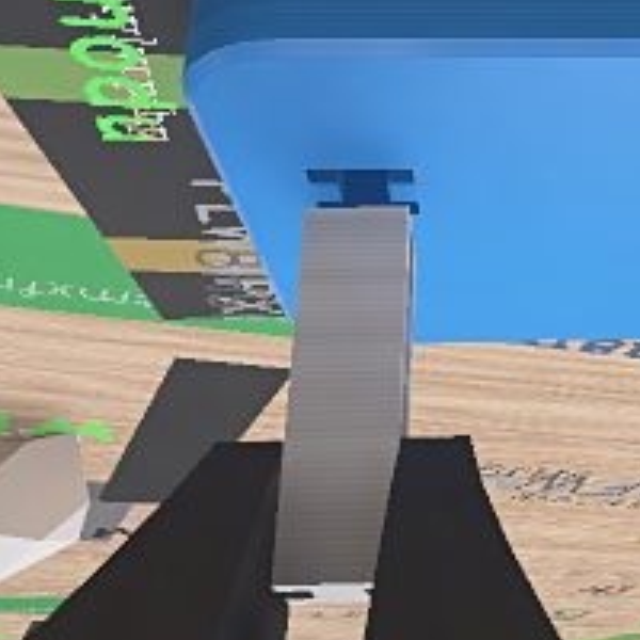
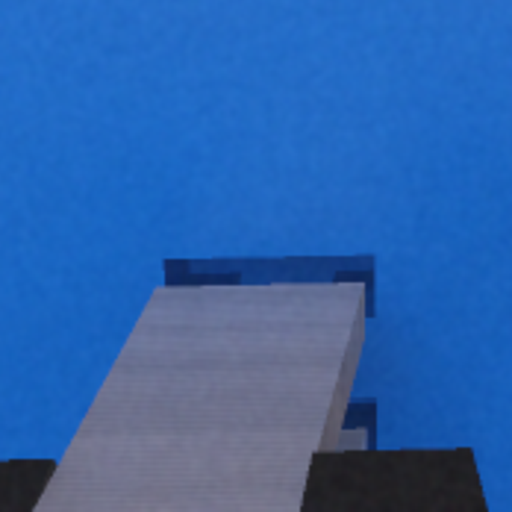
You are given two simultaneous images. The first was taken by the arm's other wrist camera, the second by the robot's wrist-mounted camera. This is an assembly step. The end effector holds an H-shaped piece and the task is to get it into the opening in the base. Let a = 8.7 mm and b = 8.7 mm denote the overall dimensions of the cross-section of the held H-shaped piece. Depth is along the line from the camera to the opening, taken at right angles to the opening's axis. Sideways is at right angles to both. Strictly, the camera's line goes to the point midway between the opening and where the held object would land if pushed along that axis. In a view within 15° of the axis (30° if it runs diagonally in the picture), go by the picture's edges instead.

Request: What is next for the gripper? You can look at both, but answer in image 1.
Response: It's lined up and straight, so guide it straight in.
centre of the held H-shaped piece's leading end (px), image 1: [362, 228]
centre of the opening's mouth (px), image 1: [364, 192]
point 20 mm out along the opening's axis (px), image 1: [351, 414]
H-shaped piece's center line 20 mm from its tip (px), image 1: [348, 457]
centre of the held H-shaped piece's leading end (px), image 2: [261, 385]
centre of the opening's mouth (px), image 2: [271, 359]
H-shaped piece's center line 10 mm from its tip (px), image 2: [233, 464]
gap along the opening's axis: 3.5 mm
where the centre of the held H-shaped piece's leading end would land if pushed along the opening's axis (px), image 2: [271, 361]
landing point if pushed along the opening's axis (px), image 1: [364, 192]
